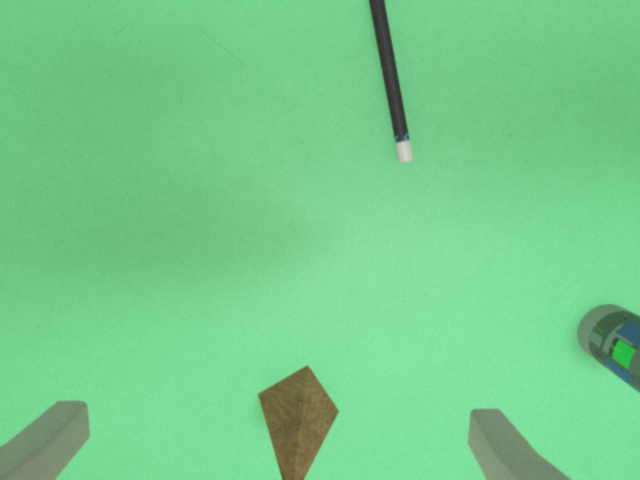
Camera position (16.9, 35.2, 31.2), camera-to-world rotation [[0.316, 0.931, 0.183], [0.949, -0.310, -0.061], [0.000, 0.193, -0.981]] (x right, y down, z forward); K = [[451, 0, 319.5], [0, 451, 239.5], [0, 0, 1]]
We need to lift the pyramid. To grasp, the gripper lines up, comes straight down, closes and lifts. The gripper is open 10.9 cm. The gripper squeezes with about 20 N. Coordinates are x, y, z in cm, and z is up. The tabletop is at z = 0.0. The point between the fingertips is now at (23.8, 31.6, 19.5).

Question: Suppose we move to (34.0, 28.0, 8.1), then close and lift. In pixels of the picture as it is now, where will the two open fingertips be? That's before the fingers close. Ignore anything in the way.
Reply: (201, 473) and (388, 477)

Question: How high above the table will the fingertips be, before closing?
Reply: 8.1 cm

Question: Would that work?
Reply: Yes.
